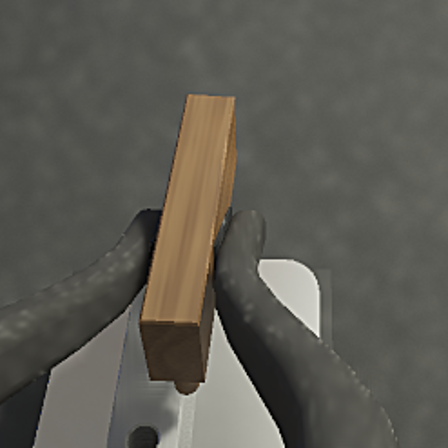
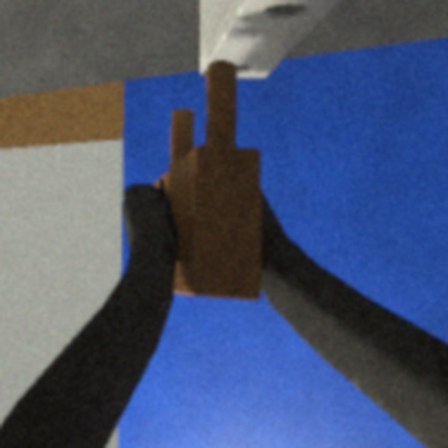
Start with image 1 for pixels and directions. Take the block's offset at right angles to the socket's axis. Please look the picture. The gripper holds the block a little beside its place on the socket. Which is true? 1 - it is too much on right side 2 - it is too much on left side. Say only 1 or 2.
1
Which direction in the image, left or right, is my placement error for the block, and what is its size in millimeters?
Right, 11 mm
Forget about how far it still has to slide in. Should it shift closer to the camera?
Yes
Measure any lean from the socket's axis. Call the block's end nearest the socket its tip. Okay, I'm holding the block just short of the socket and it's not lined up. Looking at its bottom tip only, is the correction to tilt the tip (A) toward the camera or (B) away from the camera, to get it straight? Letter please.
A
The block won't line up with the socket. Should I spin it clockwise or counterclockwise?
Spin it 3° counterclockwise.
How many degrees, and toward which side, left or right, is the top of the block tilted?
2 degrees, right
